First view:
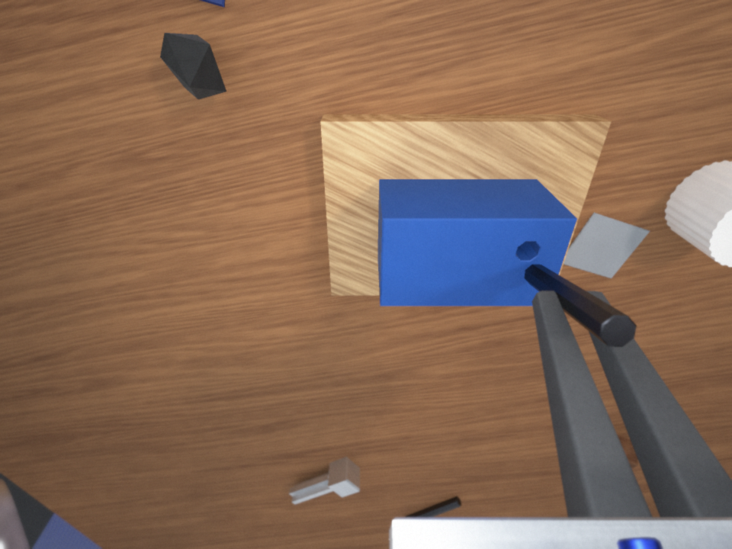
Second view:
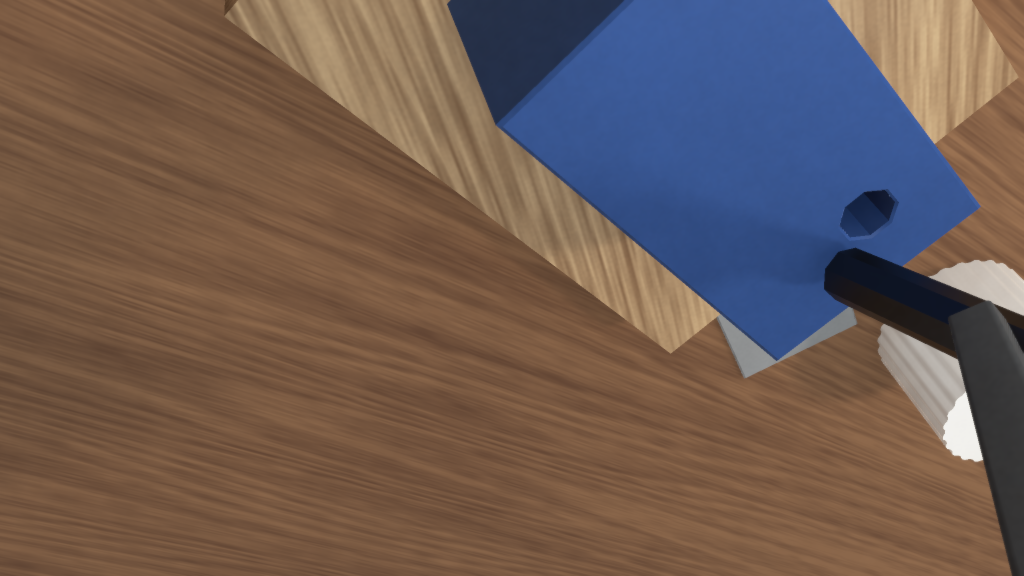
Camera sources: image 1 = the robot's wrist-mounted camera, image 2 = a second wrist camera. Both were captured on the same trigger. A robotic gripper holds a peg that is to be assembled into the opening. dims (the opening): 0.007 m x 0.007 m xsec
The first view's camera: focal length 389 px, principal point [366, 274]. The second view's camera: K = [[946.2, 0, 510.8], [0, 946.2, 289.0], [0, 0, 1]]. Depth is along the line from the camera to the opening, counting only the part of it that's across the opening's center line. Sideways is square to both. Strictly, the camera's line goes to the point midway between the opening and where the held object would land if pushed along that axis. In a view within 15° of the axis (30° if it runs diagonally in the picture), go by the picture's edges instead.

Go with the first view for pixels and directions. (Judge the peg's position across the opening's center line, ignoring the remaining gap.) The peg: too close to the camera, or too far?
Too far

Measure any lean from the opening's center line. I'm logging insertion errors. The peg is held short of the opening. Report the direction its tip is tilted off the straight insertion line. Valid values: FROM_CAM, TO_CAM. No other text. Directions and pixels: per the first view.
FROM_CAM

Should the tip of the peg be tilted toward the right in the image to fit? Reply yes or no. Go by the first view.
yes

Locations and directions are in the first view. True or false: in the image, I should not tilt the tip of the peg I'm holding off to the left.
True

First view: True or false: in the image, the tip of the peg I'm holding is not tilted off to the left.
False
